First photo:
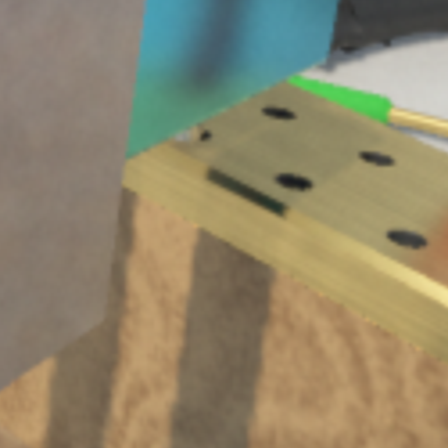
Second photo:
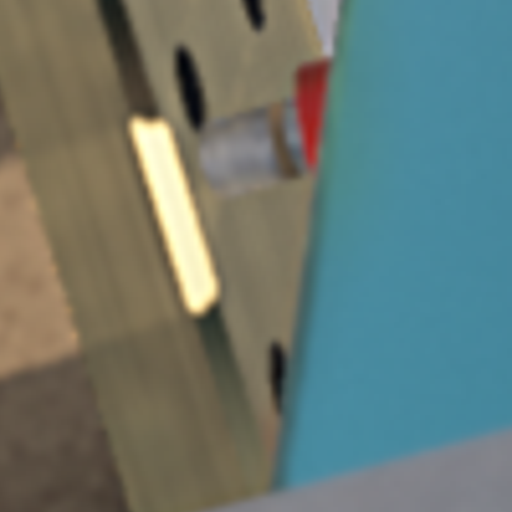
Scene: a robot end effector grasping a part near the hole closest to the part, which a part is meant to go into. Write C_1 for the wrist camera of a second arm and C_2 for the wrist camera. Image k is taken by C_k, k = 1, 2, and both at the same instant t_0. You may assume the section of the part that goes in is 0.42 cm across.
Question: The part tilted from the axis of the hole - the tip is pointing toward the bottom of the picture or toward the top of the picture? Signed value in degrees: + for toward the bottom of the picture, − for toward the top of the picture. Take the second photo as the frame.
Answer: 0
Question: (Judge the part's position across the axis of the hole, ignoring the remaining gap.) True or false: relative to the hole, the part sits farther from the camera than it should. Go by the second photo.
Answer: False
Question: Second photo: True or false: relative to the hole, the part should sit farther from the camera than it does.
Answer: True
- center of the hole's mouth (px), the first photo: [193, 132]
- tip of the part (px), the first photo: [184, 136]
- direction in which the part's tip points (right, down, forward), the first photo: [-0.12, 0.86, 0.50]
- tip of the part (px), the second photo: [212, 161]
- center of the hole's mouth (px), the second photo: [190, 88]
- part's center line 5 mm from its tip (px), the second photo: [298, 136]
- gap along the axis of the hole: 1 mm
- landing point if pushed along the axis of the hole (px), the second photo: [187, 168]
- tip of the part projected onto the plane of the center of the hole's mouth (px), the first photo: [183, 146]
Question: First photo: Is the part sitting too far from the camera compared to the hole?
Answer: No
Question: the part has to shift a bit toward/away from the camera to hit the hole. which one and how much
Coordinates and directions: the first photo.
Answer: away, 6 mm
